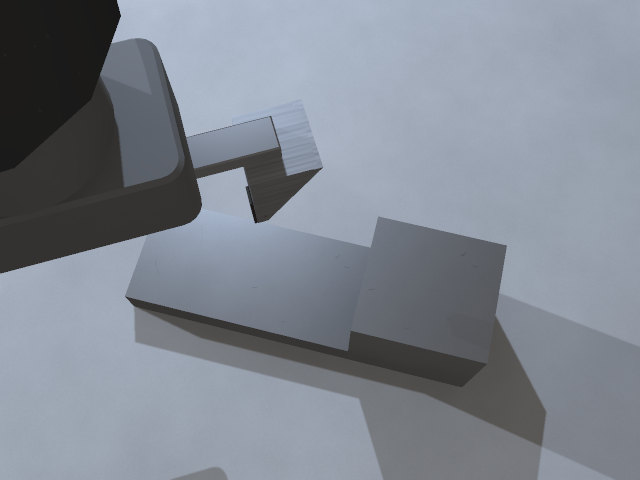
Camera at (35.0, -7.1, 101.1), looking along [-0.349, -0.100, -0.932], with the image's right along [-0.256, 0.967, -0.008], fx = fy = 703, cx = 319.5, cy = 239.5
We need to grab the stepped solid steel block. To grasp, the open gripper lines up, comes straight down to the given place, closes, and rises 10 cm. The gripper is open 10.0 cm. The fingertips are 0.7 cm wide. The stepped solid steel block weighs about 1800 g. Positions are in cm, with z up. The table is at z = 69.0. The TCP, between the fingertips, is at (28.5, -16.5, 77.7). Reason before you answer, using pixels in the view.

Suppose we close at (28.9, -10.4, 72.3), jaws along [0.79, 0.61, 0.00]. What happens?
Open fingertips: (244, 238) and (334, 456)
Their height above the table: 3.3 cm
Way in: clear.
Between the pads: nothing. They close 1.7 cm short of it.
Answer: The fingers miss it, and close on air.
